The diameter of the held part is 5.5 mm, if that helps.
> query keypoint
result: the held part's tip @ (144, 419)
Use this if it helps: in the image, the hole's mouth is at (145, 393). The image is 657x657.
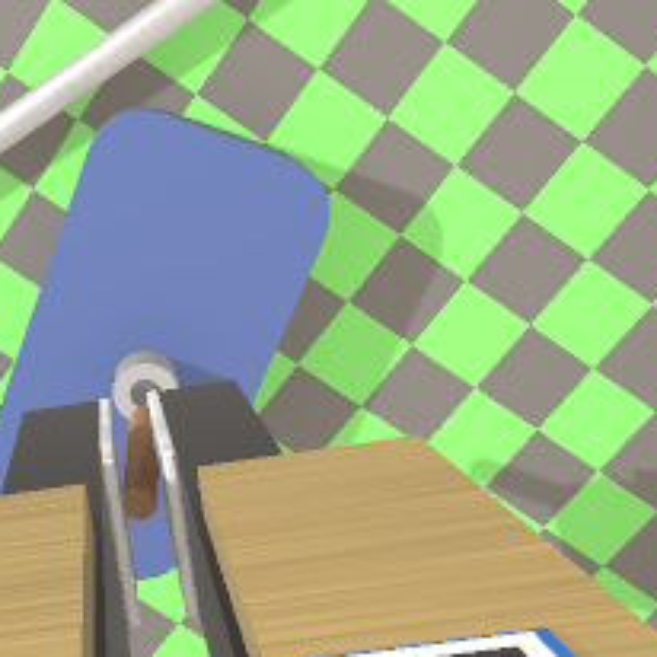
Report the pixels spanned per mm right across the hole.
5.0
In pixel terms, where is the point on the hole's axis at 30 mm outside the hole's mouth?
(147, 456)
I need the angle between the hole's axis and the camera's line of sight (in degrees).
21 degrees
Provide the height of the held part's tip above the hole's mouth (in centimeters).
1.82 cm
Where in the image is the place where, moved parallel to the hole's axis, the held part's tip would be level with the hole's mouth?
(144, 384)
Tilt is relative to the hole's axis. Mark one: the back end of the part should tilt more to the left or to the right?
right
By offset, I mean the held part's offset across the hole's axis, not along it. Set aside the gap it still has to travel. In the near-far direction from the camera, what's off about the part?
It's too near the camera.
